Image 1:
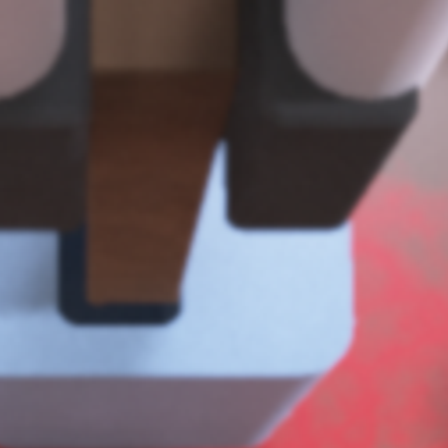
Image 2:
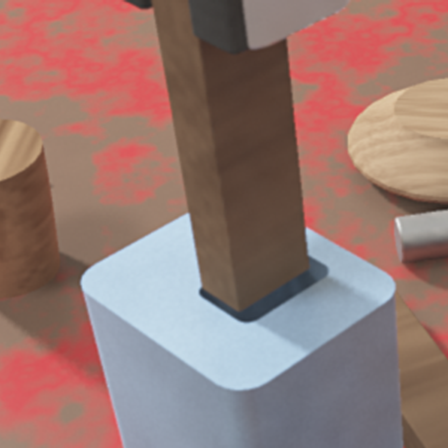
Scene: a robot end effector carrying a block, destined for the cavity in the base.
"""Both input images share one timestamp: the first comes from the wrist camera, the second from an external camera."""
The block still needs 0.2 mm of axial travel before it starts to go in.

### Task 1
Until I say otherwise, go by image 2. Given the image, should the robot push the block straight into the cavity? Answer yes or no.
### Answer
Yes. It's lined up and straight, so slide it straight in.
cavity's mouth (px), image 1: [119, 238]
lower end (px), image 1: [132, 232]
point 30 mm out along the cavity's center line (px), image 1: [130, 147]
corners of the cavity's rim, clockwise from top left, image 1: [56, 151], [181, 151], [183, 326], [56, 326]
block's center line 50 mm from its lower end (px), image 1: [153, 51]
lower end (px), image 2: [256, 278]
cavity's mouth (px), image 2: [264, 281]
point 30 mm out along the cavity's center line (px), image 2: [243, 129]
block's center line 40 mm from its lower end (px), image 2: [227, 70]
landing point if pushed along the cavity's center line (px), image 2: [256, 279]
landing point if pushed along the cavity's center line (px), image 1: [132, 232]
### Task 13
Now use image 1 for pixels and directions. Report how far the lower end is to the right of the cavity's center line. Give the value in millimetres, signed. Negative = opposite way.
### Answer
+1.4
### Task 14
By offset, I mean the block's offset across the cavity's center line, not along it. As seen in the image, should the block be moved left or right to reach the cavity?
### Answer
Left
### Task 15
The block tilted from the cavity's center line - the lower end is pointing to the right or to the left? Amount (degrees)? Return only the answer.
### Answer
right, 1°
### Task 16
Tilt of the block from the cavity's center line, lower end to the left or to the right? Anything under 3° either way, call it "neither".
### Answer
neither
